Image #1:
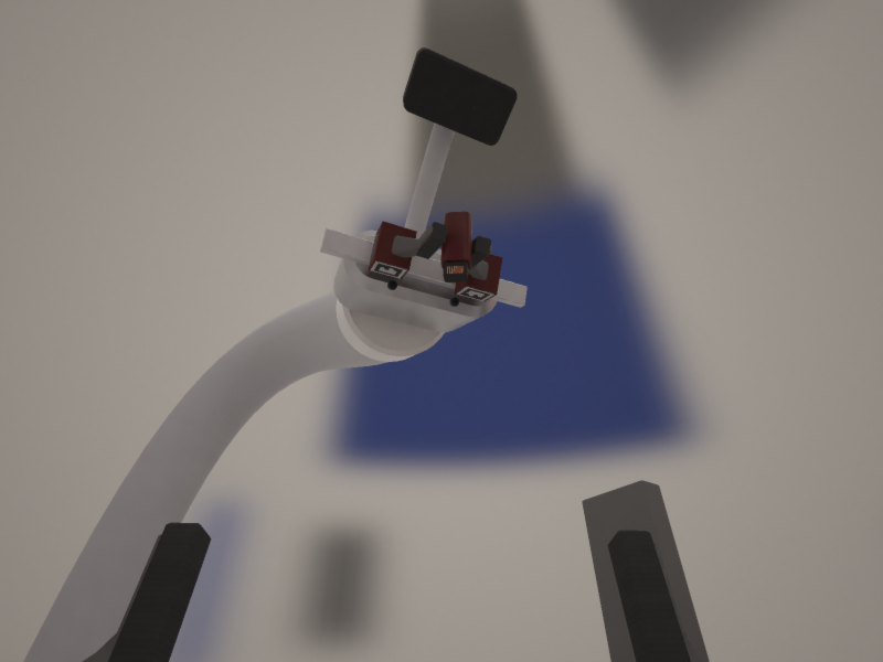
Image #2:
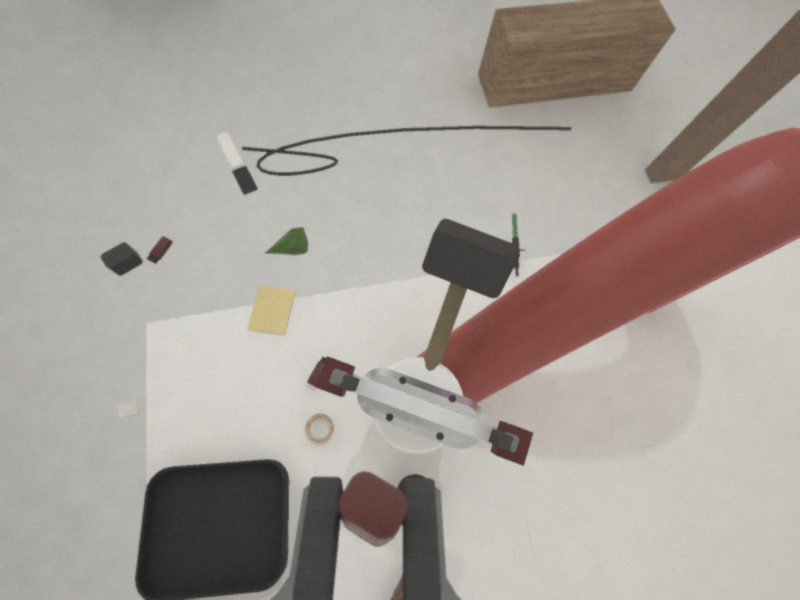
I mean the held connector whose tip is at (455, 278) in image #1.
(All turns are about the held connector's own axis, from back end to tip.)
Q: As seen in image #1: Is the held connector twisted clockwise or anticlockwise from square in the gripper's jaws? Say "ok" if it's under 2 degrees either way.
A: anticlockwise

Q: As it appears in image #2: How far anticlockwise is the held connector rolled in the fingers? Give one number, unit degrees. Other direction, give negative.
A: -28
